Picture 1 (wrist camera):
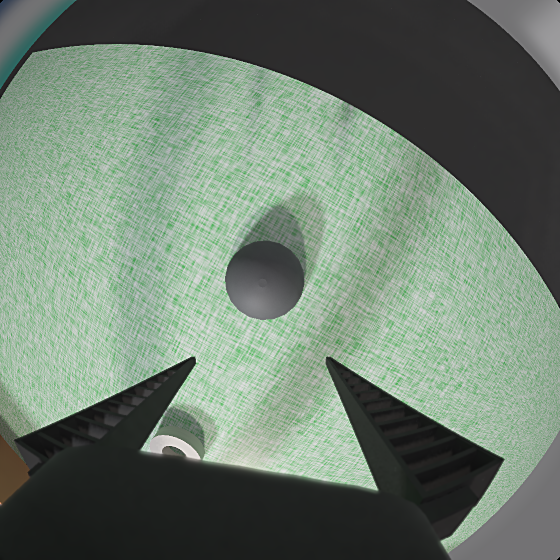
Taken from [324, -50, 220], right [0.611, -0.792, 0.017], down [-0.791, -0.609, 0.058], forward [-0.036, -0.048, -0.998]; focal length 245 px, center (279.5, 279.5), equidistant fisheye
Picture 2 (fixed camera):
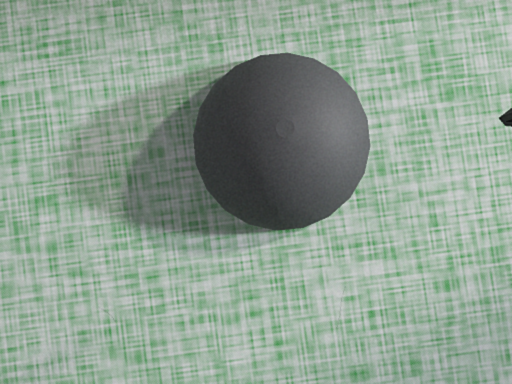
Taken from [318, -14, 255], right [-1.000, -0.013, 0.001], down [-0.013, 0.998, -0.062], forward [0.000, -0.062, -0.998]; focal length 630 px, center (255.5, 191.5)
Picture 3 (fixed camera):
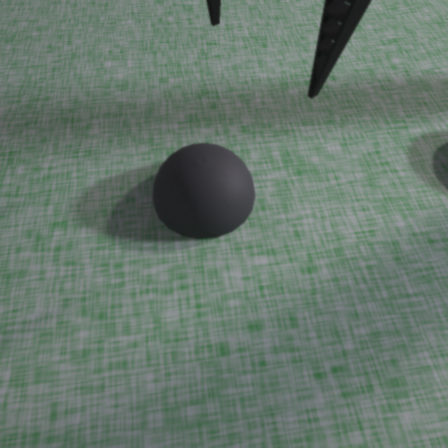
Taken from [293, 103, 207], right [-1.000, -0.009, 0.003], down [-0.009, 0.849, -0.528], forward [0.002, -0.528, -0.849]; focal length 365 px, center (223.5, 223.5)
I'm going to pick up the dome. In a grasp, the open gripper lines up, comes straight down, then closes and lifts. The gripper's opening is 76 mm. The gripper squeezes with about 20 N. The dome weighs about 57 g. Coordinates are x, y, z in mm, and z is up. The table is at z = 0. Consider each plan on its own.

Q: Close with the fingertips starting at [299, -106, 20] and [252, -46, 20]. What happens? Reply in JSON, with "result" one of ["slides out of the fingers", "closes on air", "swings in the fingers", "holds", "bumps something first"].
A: {"result": "closes on air"}

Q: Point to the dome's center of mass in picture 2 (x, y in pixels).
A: [282, 137]

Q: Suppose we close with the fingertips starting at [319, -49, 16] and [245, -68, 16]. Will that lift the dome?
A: No.
